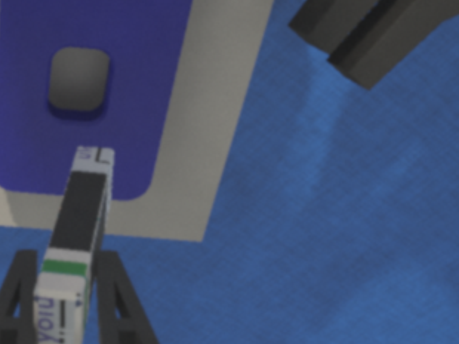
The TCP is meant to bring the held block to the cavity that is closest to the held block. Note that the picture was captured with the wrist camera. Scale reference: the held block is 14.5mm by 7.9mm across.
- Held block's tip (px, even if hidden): (94, 174)
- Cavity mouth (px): (78, 87)
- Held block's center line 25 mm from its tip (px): (79, 236)
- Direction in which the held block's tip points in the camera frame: [0.17, -0.54, 0.82]
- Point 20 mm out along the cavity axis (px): (80, 127)
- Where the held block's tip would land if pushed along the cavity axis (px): (88, 77)
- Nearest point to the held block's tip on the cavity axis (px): (82, 185)

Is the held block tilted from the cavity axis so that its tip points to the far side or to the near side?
Far side

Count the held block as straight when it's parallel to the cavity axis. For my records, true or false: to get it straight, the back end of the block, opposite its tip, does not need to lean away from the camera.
False

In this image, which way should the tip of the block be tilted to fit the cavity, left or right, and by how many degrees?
Left, 9 degrees

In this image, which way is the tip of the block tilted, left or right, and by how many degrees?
Right, 9 degrees

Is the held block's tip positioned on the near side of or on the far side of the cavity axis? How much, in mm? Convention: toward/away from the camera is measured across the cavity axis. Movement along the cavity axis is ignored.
2.9 mm to the near side

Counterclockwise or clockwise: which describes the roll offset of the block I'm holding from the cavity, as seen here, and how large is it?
Counterclockwise, 5°.

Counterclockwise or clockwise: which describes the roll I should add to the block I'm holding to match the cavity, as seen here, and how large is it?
Clockwise, 5°.
